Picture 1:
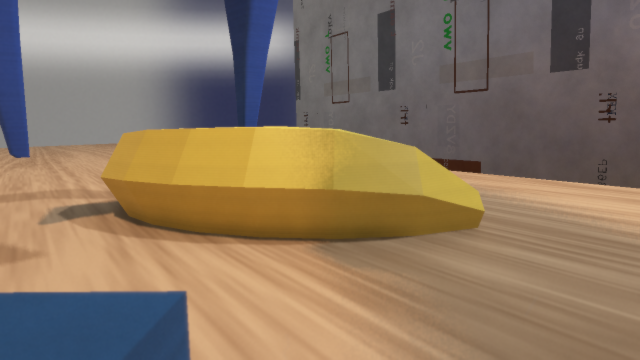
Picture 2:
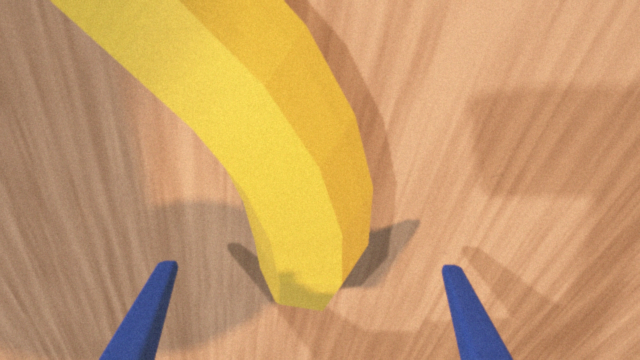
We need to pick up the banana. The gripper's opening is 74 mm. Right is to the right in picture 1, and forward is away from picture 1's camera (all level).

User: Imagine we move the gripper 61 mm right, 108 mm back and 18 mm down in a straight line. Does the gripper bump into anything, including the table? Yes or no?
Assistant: Yes
